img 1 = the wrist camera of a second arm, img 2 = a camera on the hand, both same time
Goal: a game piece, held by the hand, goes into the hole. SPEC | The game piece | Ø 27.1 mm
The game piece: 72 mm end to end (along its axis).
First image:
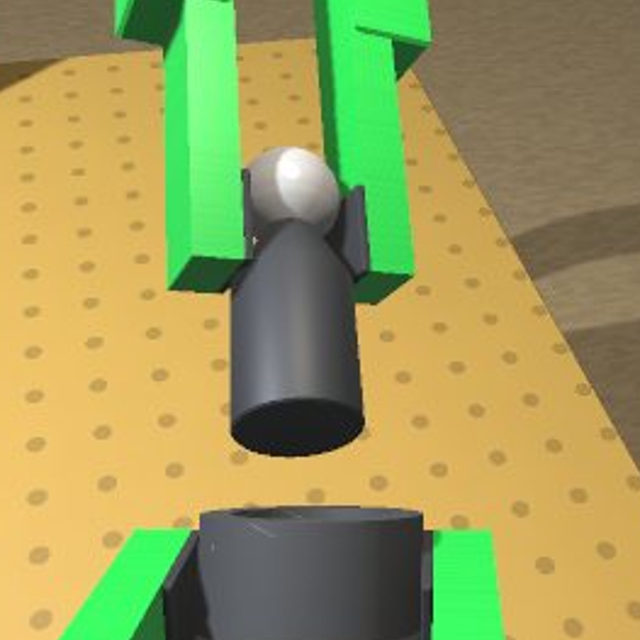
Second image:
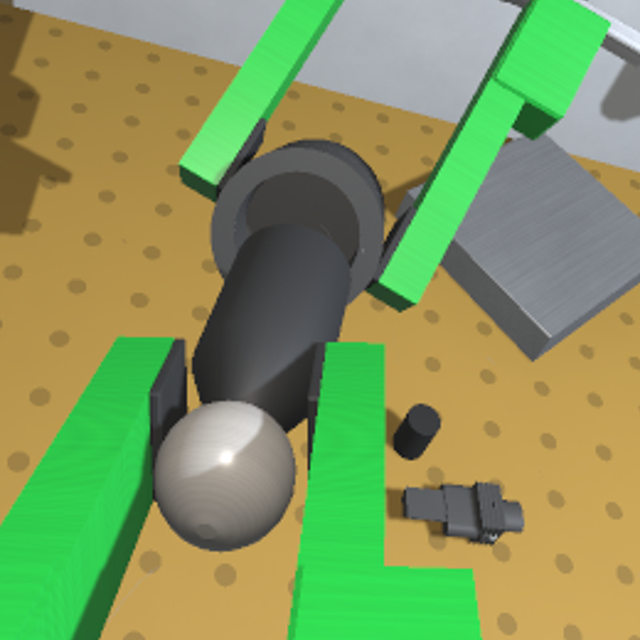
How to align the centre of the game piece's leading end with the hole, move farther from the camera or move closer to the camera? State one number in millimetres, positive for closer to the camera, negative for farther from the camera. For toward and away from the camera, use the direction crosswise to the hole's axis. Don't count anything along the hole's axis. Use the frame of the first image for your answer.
5.8
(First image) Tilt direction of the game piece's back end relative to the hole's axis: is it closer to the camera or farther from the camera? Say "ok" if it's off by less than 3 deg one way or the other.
Farther
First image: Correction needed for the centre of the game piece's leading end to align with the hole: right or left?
Right
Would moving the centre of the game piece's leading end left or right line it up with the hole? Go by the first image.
Right
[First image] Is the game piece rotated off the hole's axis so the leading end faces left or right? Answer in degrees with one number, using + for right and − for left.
4
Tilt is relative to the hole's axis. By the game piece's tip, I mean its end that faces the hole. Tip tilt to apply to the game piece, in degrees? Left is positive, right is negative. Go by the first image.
+4°
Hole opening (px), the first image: (312, 512)
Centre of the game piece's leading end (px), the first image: (298, 430)
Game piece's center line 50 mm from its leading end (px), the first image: (289, 232)
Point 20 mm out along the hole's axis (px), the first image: (314, 408)
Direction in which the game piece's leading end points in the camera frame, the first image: [0.11, 0.84, -0.54]
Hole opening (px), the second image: (296, 234)
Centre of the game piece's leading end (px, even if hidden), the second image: (293, 273)
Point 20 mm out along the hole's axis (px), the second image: (287, 247)
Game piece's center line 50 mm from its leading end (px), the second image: (239, 431)
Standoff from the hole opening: 15.8 mm
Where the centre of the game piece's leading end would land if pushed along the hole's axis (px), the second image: (299, 261)
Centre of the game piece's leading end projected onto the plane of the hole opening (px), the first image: (296, 510)
